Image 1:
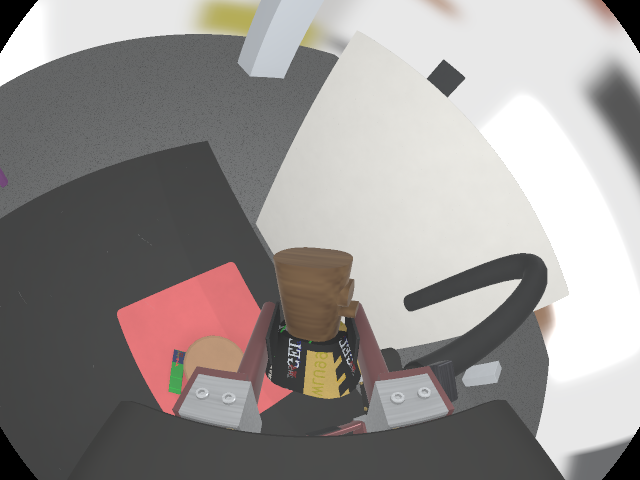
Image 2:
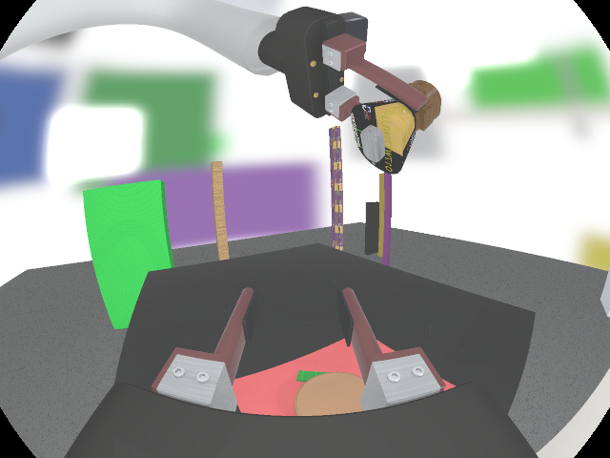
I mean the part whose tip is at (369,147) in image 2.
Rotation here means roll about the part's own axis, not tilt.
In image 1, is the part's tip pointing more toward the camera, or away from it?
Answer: away
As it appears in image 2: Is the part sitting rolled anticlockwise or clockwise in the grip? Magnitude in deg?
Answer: anticlockwise, 19°
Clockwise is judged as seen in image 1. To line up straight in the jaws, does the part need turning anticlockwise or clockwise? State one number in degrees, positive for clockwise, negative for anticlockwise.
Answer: -19
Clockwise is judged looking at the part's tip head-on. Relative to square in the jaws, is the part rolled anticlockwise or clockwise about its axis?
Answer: anticlockwise
